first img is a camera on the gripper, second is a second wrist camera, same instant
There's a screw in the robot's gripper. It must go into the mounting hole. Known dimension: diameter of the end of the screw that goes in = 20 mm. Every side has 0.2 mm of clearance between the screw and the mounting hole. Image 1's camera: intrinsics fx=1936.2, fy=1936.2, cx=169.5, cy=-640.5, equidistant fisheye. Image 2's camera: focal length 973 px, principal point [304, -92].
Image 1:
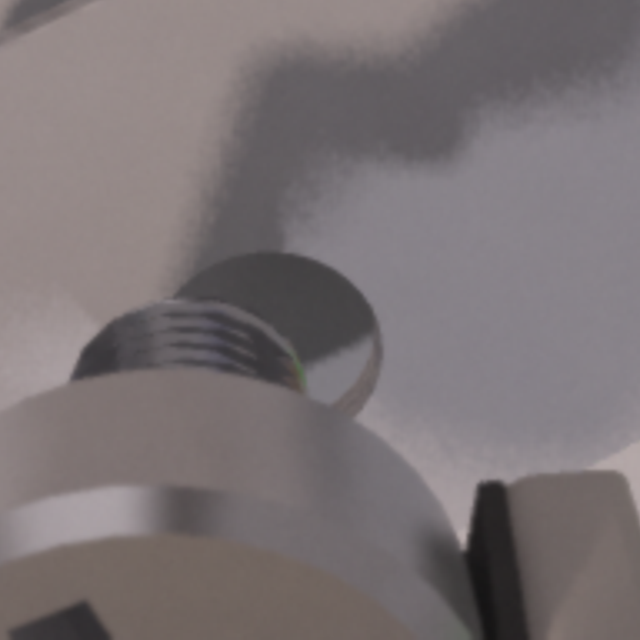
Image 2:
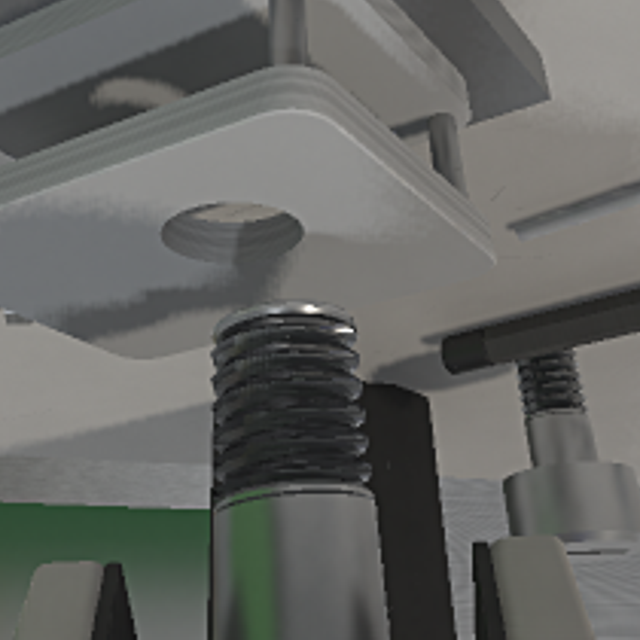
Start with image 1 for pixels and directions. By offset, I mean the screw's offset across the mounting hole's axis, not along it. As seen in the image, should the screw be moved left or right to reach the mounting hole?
Right

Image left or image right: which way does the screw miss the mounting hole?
Image left

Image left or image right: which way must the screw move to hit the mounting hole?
Image right

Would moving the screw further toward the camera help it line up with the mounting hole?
No

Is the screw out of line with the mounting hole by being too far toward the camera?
Yes

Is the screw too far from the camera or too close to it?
Too close to the camera, by 2.0 mm.

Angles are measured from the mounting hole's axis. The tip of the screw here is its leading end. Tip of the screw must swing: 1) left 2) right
1
